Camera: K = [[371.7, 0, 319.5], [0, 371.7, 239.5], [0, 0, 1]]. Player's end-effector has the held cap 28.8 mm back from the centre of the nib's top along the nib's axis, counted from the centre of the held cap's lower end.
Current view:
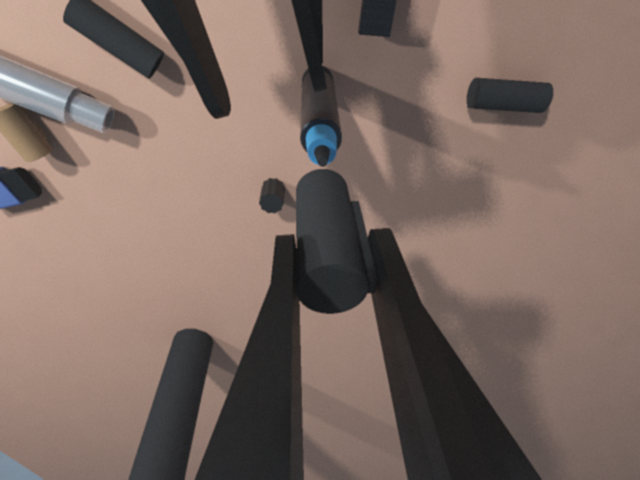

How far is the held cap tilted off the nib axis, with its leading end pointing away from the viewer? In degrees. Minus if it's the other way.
1
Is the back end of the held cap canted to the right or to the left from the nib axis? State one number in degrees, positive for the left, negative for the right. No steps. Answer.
-2
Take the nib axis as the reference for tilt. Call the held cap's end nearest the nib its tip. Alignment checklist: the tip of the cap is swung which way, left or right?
left
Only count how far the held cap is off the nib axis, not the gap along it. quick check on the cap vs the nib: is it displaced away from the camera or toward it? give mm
toward the camera, 4.6 mm
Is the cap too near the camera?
Yes
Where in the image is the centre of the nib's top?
(322, 162)
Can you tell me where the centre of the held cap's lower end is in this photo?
(321, 191)
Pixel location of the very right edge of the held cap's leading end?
(347, 189)
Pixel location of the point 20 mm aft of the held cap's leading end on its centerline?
(325, 227)
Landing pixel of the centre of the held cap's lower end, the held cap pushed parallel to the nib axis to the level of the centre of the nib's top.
(319, 152)
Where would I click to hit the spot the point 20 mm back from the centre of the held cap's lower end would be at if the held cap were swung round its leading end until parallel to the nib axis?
(323, 228)
